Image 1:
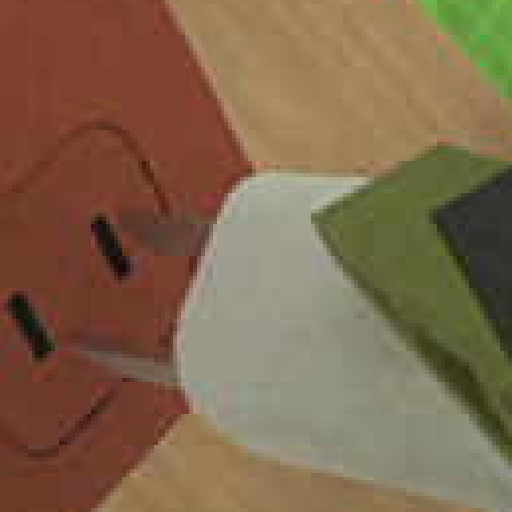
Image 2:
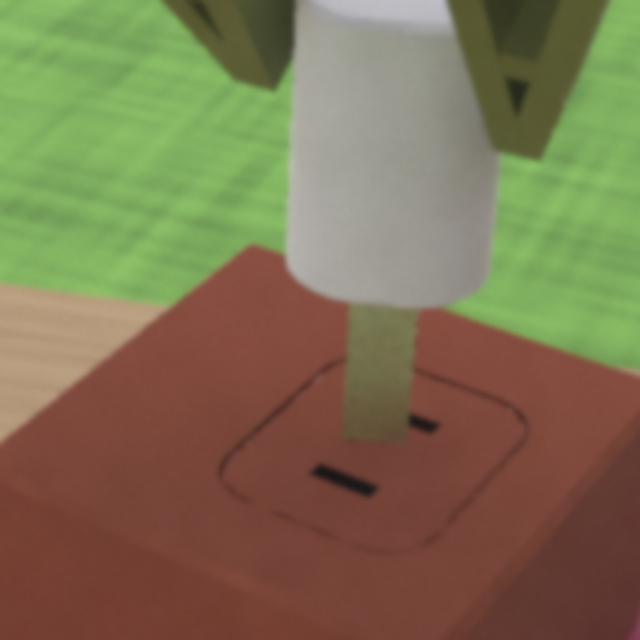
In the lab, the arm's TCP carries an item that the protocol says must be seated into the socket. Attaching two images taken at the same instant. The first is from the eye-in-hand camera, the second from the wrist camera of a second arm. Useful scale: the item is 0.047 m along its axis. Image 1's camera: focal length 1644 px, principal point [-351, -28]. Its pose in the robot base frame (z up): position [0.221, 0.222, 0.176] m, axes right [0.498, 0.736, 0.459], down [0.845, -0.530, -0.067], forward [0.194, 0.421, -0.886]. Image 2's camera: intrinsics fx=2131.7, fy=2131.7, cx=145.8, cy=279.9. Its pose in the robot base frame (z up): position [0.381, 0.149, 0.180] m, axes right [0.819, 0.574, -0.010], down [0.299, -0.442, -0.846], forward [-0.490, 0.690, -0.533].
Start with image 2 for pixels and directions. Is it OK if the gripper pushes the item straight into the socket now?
Not yet. Turn the item 26° clockwise, as seen from its back end. Then push it straight in.
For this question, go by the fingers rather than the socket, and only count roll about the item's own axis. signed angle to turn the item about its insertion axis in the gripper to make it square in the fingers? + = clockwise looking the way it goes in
+22°
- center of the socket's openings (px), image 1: [71, 286]
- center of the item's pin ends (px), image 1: [112, 290]
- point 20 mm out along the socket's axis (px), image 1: [228, 310]
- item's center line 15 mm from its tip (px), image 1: [235, 308]
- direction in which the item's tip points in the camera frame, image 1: [-0.47, 0.07, 0.88]
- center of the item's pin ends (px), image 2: [378, 402]
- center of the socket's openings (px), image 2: [376, 448]
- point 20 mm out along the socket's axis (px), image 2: [385, 282]
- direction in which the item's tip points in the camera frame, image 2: [0.00, 0.85, 0.53]
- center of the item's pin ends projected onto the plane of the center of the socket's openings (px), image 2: [376, 447]
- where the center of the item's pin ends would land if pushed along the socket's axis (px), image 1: [72, 284]
